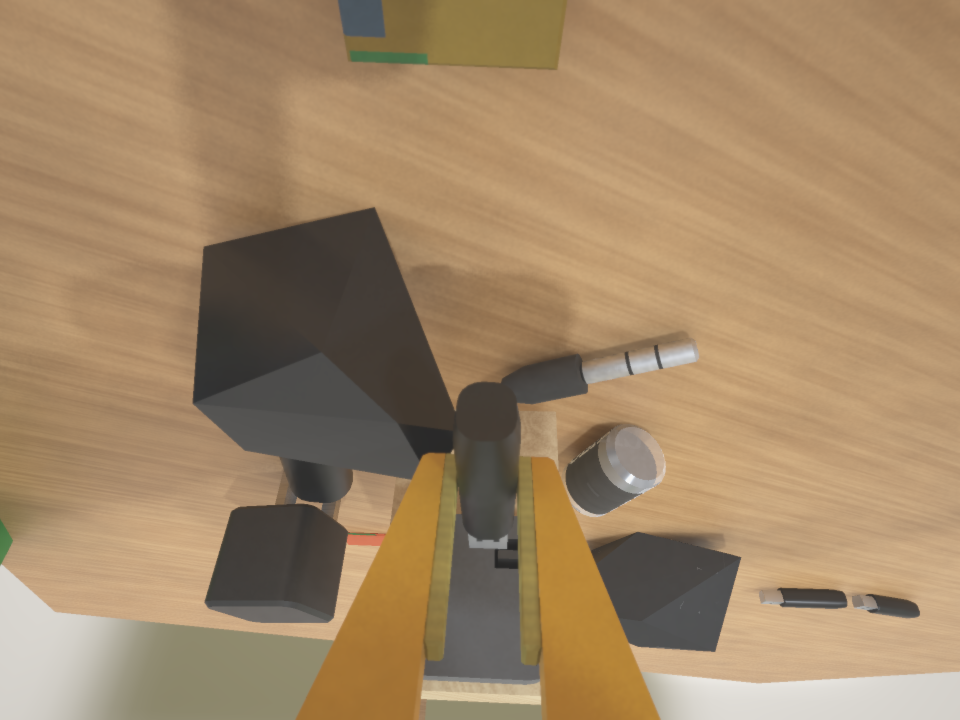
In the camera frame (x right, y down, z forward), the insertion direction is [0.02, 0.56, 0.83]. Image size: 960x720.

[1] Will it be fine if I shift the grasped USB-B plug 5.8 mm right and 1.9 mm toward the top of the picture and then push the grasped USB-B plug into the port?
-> Yes. It's already straight, so go ahead.
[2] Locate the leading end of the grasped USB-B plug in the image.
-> [488, 531]
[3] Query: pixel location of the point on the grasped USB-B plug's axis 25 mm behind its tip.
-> [487, 485]
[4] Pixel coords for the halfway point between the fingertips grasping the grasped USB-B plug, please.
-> [488, 462]
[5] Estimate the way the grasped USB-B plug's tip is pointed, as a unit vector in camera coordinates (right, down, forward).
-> [0.03, 0.59, 0.81]
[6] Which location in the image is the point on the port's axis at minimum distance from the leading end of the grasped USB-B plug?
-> [514, 523]
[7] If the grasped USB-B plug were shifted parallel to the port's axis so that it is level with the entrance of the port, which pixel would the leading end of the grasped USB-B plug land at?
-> [488, 561]
